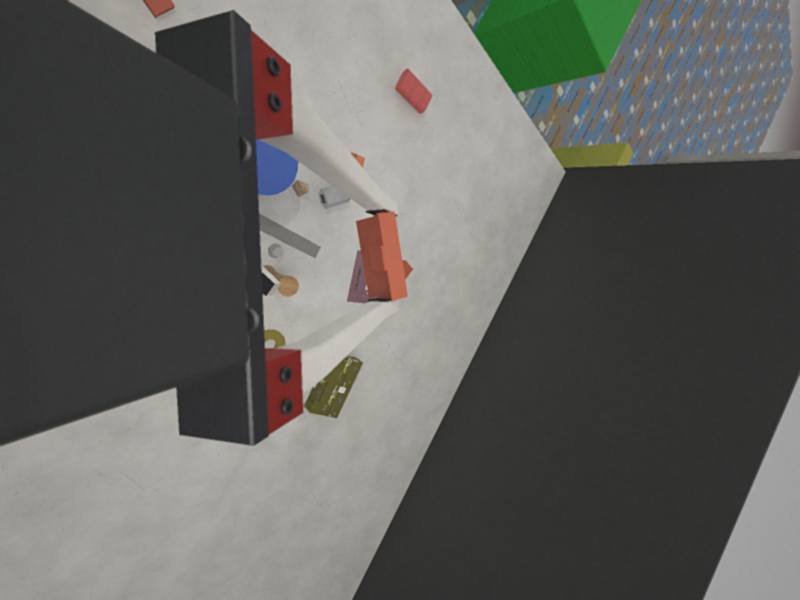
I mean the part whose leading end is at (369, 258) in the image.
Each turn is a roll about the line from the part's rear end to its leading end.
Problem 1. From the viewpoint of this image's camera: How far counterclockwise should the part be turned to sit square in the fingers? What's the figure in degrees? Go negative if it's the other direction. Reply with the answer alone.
-9.4

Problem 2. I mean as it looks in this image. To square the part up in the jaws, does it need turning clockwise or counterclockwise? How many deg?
clockwise, 9.4°

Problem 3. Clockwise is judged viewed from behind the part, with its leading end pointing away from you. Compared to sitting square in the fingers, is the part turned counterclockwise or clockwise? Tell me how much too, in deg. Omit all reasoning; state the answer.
counterclockwise, 9.4°

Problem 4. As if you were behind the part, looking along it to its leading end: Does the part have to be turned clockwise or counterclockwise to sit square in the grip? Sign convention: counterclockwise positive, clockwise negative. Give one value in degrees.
-9.4
